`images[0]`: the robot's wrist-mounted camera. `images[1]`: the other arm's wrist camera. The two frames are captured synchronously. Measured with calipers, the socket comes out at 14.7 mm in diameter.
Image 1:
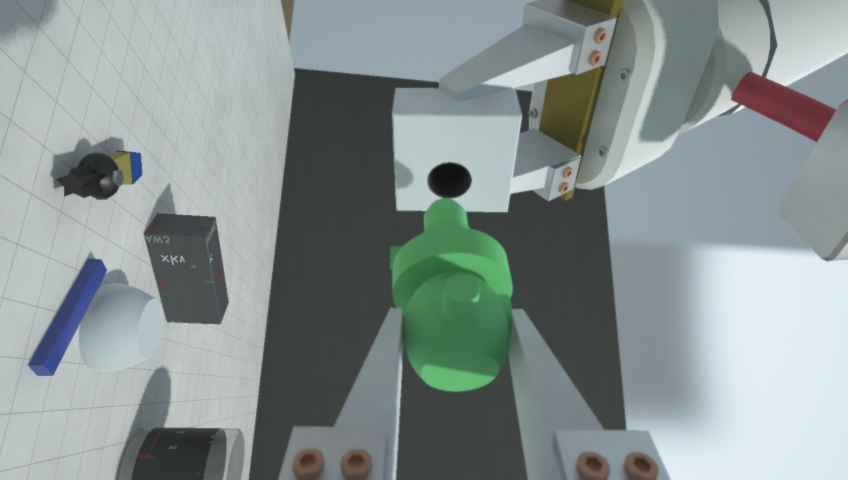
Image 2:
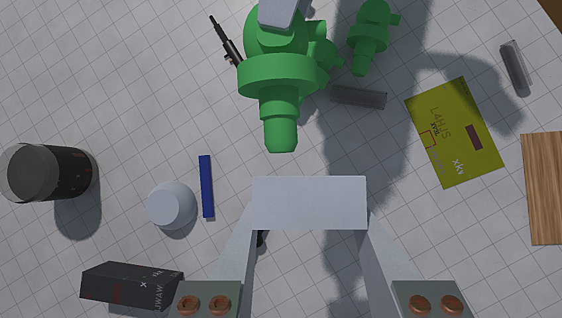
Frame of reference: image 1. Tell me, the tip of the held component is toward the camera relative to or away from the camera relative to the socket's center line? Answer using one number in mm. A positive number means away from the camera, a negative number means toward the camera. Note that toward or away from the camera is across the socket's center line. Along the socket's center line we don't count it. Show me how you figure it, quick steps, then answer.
Image 1: leading end at (444, 209), socket at (449, 180)
Image 2: leading end at (281, 152), socket at (291, 178)
Let g be the gap along the axis, d the offset away from image 1's camera, and s the offset to the right in image 1
s ≈ -2.0 mm
In image 1 it looks 9.9 mm out along the axis: 0.58 g + 0.81 d + 0.01 s = 9.9
In image 2 it looks 11.4 mm out along the axis: 1.0 g + 0.05 s = 11.4
Solving: g = 11.5 mm, d = 4.0 mm
=> 4.0

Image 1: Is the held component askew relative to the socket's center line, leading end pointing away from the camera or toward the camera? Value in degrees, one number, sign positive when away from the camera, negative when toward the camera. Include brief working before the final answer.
If it were straight, the held component would be seen about 39° from end-on
It's seen about 42° from end-on
Its back end leans 42 - 39 = 3° away from the camera, so its leading end points toward the camera
=> -3

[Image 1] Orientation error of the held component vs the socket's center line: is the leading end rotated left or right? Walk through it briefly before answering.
Leading end at (444, 209)
50 mm back along its center line: (456, 331)
If it were straight, that would be at (446, 326)
The difference has a component of 9.9 px right
At about 3.67 px/mm, that's 9.9 / 3.67 = 2.7 mm
Its back end leans asin(2.7 / 50) = 3° that way, so its leading end points left
=> left

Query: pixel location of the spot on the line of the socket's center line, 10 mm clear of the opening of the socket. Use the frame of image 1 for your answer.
(449, 198)

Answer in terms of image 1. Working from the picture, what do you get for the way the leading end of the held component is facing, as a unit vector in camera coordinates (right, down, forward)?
[-0.03, -0.71, 0.71]

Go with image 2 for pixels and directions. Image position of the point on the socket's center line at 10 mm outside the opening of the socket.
(290, 155)

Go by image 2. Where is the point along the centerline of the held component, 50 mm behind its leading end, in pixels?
(275, 39)

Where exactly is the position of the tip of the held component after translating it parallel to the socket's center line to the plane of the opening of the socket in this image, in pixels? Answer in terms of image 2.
(281, 178)

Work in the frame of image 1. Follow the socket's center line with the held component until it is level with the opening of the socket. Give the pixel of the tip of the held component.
(444, 189)

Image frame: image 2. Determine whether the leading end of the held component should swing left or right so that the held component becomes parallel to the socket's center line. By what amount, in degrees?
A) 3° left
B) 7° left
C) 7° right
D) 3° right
A

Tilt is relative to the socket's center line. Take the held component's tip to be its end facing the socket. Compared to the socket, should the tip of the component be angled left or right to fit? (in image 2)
Left.
